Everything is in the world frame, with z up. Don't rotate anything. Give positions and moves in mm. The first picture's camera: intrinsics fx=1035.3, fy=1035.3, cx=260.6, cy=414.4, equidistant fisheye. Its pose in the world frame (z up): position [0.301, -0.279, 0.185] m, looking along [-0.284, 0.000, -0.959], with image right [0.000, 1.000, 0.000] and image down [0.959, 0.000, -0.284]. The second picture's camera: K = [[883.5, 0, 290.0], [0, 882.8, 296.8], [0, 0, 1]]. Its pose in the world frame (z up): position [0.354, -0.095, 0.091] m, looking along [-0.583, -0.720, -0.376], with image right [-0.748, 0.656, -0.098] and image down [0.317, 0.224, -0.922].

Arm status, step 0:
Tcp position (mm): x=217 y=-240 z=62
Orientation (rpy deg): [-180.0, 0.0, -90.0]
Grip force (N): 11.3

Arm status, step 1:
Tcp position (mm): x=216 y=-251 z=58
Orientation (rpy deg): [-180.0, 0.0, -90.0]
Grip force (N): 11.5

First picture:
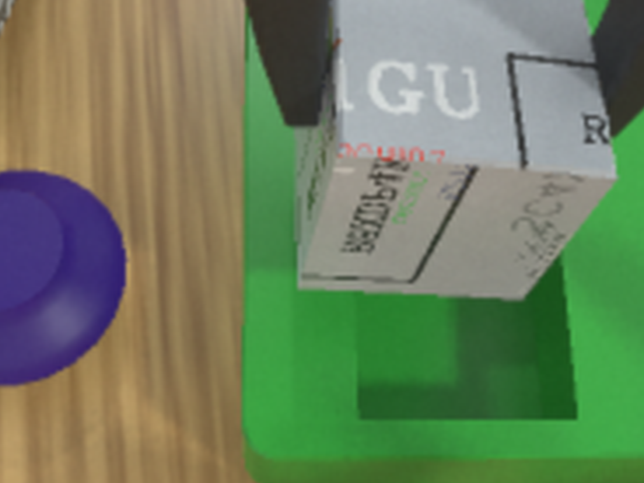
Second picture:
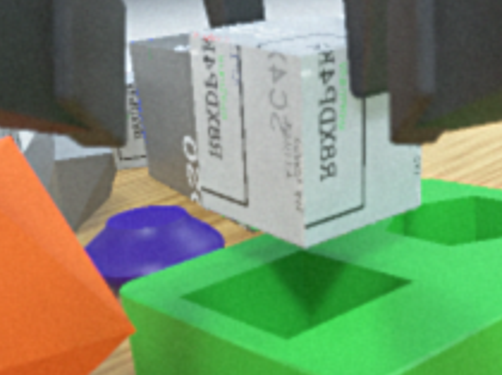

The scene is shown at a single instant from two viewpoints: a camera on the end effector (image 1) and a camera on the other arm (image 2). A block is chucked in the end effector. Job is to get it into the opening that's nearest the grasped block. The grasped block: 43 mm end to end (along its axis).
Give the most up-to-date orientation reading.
[-180.0, 0.0, -90.0]
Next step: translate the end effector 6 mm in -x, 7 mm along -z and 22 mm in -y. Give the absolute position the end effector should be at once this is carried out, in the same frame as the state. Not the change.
x=210 y=-273 z=51
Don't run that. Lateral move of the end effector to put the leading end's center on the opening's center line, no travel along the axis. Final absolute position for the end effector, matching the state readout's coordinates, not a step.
x=233 y=-240 z=58
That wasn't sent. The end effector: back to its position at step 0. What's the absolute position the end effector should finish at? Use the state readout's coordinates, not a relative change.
x=217 y=-240 z=62
